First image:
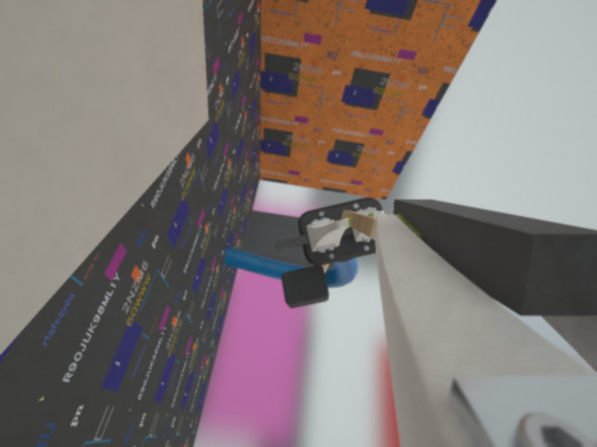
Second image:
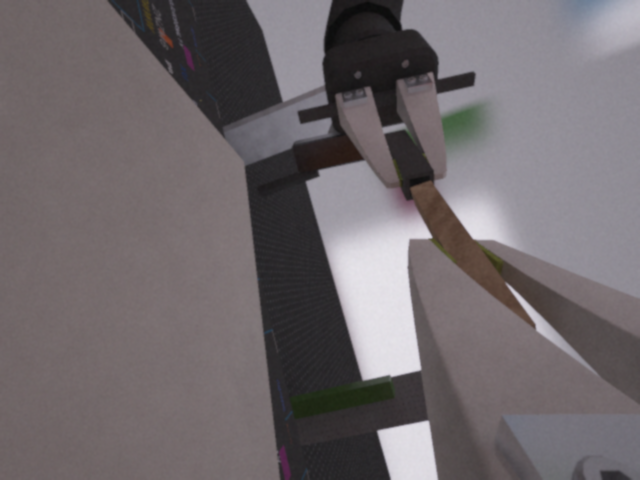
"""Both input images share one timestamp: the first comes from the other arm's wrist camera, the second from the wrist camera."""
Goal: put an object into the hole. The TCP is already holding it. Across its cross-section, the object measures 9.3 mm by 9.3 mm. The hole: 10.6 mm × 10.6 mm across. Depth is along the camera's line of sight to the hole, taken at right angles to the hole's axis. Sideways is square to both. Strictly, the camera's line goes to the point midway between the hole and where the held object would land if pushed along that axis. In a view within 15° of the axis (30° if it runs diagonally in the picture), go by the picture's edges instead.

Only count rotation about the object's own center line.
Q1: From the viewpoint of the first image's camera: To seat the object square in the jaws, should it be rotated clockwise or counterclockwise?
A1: Counterclockwise
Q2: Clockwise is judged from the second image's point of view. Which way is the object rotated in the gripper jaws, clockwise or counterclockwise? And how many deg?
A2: Counterclockwise, 23.3°
